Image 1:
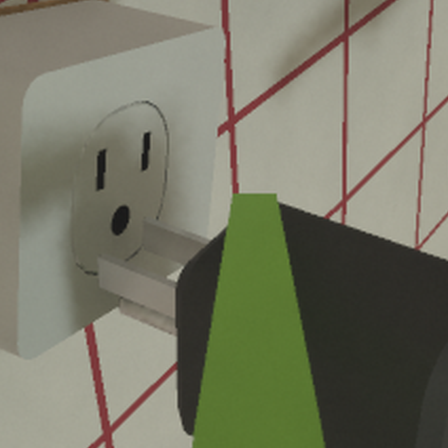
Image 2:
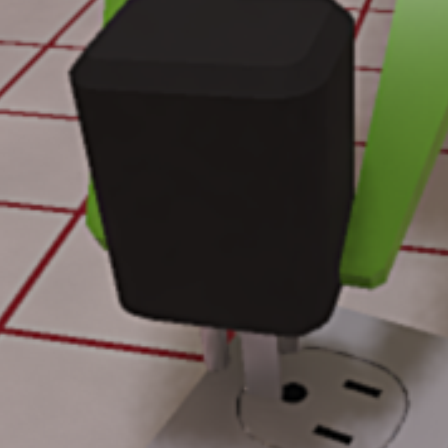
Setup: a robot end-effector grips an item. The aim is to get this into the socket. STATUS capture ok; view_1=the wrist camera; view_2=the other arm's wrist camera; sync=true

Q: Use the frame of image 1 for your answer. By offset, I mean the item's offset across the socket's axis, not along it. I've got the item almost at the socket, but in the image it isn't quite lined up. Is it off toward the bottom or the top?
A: bottom
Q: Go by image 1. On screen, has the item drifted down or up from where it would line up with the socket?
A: Down
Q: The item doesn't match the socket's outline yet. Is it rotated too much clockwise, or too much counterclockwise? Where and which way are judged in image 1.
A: It's rotated too much counterclockwise.
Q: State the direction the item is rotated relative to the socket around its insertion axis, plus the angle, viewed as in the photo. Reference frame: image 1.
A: counterclockwise, 12°
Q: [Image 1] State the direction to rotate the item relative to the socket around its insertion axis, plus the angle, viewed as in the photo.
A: clockwise, 12°
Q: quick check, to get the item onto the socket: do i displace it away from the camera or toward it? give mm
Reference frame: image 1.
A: toward the camera, 6.9 mm
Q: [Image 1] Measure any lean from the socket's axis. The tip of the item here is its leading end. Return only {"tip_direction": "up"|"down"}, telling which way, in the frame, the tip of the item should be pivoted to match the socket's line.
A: {"tip_direction": "down"}
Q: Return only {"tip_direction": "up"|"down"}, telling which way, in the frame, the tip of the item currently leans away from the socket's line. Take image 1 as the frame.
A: {"tip_direction": "up"}
